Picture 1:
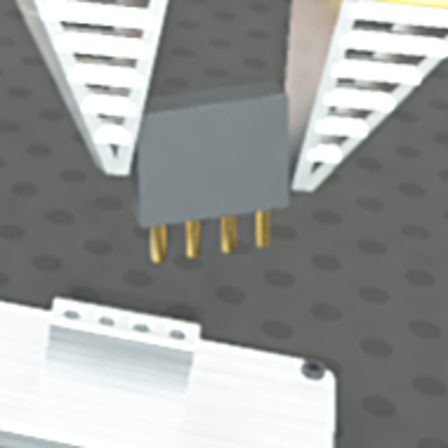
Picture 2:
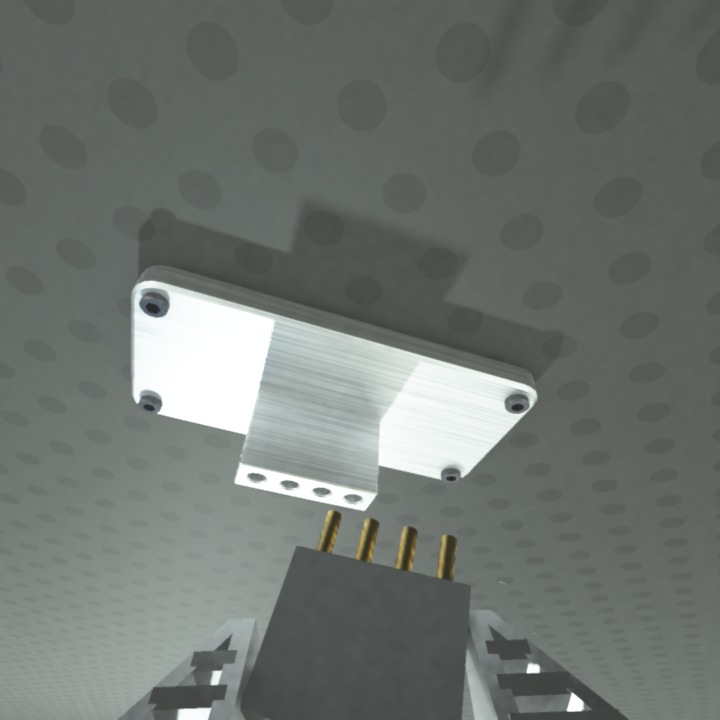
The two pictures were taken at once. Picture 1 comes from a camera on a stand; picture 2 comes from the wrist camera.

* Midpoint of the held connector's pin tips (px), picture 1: x=211, y=251
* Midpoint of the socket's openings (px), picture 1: x=124, y=322
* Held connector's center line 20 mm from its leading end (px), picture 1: x=208, y=172
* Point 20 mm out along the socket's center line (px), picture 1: x=137, y=248
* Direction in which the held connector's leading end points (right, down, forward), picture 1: [0.14, 0.88, 0.46]
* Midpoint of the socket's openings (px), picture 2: x=305, y=489
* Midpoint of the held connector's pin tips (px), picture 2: x=390, y=526
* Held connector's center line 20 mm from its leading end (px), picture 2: x=370, y=625
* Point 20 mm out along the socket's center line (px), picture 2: x=293, y=573
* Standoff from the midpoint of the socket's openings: 13.0 mm
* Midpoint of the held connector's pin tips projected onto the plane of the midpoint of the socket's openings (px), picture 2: x=392, y=471
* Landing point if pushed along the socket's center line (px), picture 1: x=202, y=297

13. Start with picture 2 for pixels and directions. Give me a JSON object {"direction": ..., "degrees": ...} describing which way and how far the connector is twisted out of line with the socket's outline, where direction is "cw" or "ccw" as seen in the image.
{"direction": "ccw", "degrees": 19}

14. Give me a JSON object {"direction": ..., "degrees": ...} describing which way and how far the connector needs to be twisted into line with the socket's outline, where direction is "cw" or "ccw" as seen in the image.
{"direction": "cw", "degrees": 19}

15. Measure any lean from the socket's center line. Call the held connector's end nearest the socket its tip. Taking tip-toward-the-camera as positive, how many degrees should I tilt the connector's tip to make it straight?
5 degrees

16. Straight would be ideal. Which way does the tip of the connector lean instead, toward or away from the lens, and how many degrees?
Away from the lens, 5°

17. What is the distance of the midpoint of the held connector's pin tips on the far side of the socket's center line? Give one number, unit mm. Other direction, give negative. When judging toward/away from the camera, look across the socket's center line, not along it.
-11.3

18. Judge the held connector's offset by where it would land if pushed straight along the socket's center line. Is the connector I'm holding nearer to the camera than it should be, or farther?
It's nearer than it should be.

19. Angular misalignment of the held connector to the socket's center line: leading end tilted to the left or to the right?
Right

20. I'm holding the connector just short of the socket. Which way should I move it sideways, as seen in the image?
Left.

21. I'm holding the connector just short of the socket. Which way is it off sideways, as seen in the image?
Right.

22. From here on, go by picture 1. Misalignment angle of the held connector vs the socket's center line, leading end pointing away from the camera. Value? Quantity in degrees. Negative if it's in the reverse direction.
-2

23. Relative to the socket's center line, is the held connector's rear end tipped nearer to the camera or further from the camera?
Further
